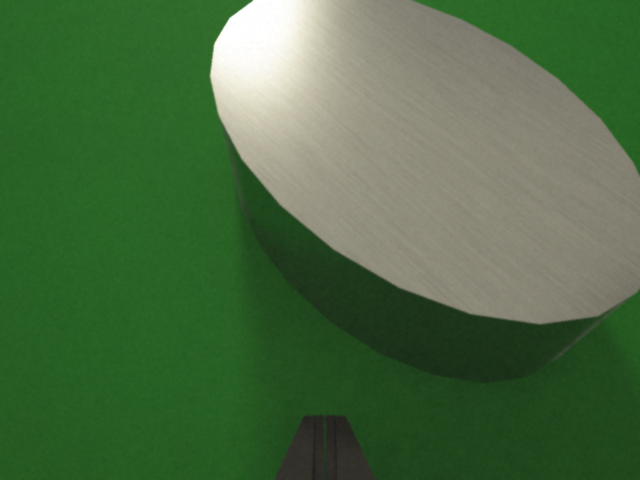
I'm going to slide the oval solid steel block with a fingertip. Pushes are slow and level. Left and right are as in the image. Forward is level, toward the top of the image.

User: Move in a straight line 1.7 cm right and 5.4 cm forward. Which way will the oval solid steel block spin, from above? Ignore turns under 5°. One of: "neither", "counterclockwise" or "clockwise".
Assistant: neither
